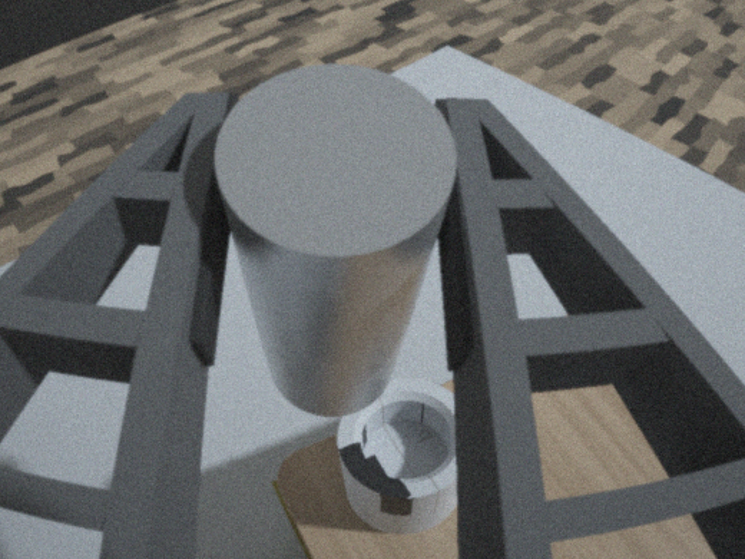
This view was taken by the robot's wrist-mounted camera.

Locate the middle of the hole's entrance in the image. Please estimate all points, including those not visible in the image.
[406, 435]
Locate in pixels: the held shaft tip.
[331, 356]
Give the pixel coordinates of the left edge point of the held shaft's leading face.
[268, 356]
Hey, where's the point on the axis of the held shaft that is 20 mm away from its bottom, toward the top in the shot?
[332, 297]
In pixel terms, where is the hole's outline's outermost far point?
[403, 397]
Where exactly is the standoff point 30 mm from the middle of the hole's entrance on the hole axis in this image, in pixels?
[410, 353]
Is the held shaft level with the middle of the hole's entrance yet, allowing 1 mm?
No
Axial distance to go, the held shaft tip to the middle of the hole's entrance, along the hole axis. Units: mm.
38.6 mm
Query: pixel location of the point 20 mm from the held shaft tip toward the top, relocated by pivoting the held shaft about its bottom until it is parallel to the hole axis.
[317, 259]
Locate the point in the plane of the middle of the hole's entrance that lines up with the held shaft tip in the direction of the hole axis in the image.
[347, 463]
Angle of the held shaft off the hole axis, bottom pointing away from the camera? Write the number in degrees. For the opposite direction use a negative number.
14
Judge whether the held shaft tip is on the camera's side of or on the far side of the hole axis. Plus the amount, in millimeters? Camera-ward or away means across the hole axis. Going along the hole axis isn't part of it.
5.2 mm to the camera's side
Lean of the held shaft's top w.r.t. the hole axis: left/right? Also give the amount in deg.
5° right
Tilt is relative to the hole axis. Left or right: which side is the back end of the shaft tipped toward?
Right
